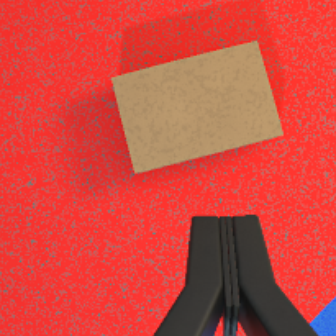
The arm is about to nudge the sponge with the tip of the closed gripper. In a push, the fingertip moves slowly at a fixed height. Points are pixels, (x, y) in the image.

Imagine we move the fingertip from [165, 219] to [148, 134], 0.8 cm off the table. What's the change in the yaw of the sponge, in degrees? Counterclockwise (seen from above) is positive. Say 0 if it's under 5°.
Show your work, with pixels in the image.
In the image, it goes mostly up.
The center of mass is at [196, 108].
The push's line passes left of the center of mass.
Pushing up, left of the center of mass, turns it clockwise.
Answer: -24
